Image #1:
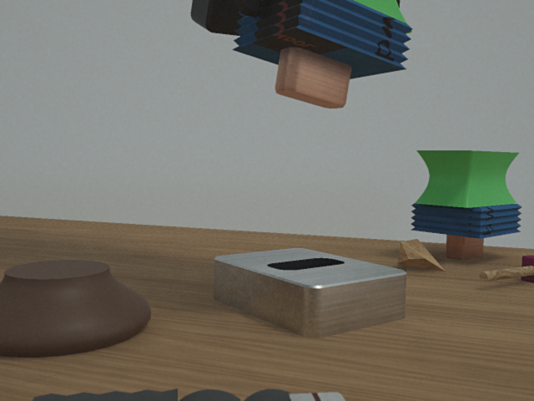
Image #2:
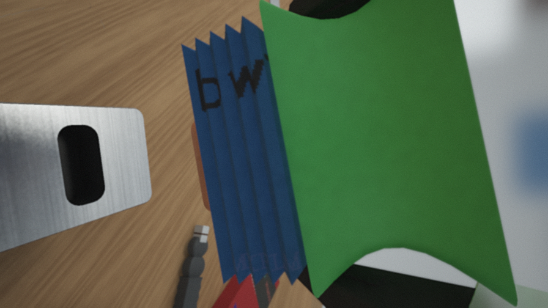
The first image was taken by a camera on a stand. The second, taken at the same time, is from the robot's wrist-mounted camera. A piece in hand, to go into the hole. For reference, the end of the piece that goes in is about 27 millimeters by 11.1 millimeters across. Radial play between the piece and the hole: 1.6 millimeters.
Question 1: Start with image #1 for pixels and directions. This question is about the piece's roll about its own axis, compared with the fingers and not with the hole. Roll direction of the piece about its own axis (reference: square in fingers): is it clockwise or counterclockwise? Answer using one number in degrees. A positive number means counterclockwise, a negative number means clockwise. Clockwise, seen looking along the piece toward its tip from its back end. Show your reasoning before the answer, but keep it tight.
Across its tip, its midline runs from (280, 91) to (338, 108)
Square in the fingers, that would run from (280, 91) to (338, 108)
So it's rolled about 0°
So: 0
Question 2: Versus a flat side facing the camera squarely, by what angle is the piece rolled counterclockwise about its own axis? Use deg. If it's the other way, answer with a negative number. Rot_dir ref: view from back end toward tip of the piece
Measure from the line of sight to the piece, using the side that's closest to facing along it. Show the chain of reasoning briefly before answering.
Across its tip, its midline runs from (280, 91) to (338, 108)
Square to the camera, that would run from (274, 94) to (346, 105)
So it's rolled about 35° counterclockwise
So: +35
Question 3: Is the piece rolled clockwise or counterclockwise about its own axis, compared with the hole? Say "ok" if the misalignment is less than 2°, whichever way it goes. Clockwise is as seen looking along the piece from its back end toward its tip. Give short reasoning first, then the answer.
Across its tip, its midline runs from (280, 91) to (338, 108)
Matched to the hole, that would run from (281, 90) to (336, 108)
So it's rolled about 4° clockwise
So: Clockwise
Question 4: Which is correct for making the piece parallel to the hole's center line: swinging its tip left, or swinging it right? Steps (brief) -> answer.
Tip at (310, 99)
30 mm back along its center line: (323, 16)
If it were straight, that would be at (312, 12)
The difference has a component of 11.6 px right
At about 2.87 px/mm, that's 11.6 / 2.87 = 4.0 mm
Its back end leans asin(4.0 / 30) = 8° that way, so its tip points left
So: Right
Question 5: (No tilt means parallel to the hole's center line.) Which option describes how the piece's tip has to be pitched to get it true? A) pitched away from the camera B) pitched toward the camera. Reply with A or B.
A
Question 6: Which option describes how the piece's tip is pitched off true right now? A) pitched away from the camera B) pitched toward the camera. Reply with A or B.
B
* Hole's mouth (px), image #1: (306, 263)
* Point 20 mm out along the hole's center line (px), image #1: (307, 208)
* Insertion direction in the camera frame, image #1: [-0.02, 1.00, 0.07]
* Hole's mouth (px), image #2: (83, 164)
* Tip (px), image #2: (209, 165)
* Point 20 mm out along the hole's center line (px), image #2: (118, 165)
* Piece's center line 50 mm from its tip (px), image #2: (400, 126)
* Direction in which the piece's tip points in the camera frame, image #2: [-0.90, 0.18, 0.41]
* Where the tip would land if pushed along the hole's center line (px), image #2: (83, 164)
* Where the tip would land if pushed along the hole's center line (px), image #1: (306, 263)
